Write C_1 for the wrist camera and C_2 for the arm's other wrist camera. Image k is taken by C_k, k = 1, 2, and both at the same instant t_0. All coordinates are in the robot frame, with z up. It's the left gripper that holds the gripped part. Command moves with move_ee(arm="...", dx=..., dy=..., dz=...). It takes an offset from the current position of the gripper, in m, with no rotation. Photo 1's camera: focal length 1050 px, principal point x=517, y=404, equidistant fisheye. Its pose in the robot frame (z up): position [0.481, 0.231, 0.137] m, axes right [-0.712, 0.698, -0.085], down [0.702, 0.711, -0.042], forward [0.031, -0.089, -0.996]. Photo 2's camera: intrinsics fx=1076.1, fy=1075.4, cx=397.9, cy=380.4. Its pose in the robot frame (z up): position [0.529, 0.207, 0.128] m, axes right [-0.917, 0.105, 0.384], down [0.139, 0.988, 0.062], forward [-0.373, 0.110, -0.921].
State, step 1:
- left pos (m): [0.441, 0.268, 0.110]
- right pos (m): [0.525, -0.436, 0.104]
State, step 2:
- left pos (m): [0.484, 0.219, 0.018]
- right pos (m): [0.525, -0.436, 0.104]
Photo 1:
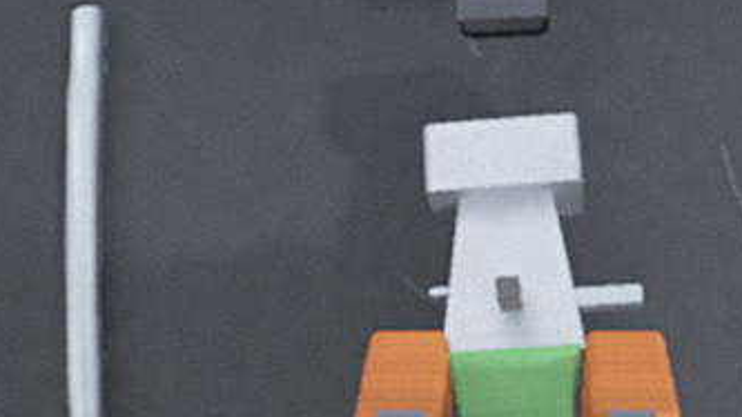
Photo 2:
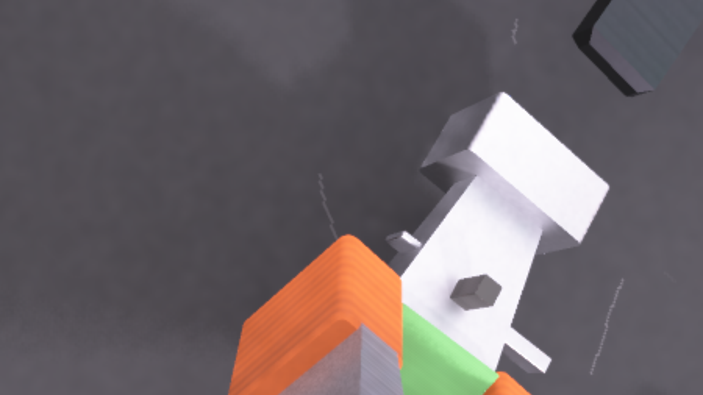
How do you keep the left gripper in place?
move_ee(arm="left", dx=0.000, dy=0.000, dz=0.000)
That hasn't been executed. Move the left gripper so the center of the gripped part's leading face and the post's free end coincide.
move_ee(arm="left", dx=-0.008, dy=-0.008, dz=0.005)
